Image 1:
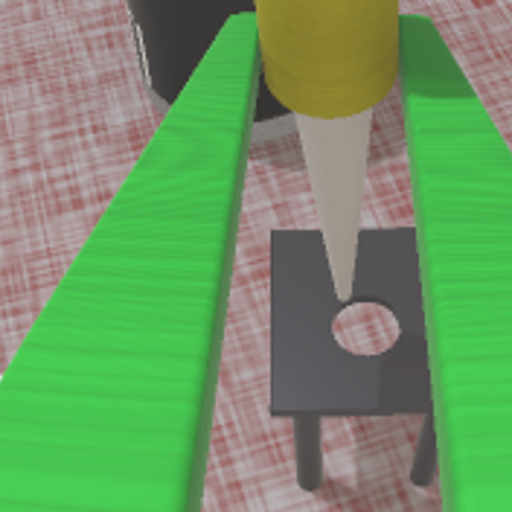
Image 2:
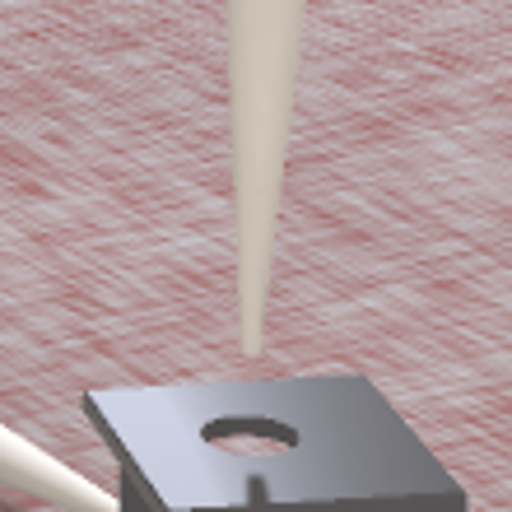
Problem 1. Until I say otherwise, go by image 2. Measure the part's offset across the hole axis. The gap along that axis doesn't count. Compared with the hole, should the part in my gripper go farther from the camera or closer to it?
It should go closer to the camera.
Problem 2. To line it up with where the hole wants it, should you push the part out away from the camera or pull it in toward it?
Pull in
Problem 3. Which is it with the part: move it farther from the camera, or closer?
Move it closer to the camera, 3.7 mm.
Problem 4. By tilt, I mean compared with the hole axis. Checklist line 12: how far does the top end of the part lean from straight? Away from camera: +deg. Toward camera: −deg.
2.6°
